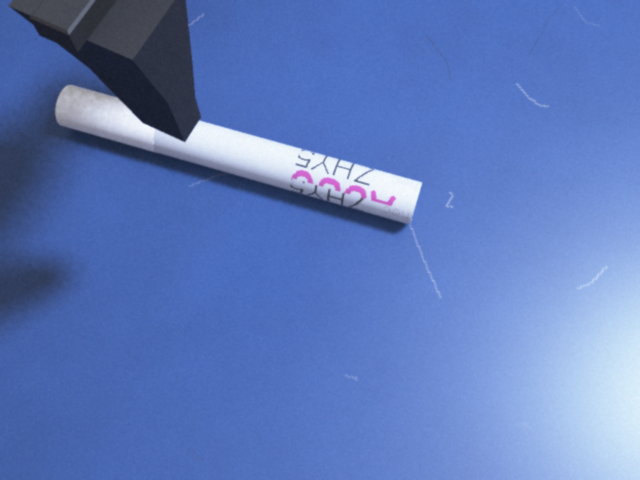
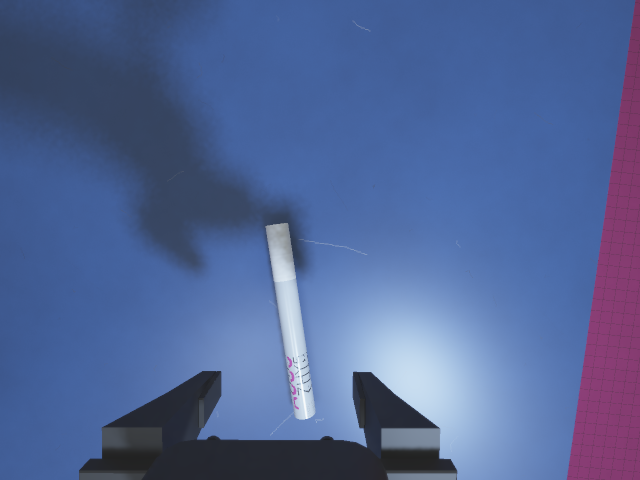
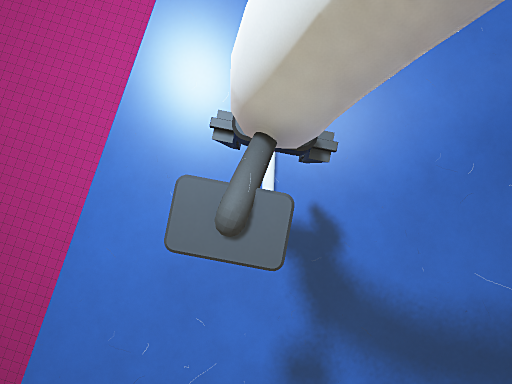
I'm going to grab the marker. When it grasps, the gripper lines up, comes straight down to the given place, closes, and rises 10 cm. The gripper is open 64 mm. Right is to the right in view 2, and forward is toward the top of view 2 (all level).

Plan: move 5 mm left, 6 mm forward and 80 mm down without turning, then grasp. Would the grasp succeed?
Yes
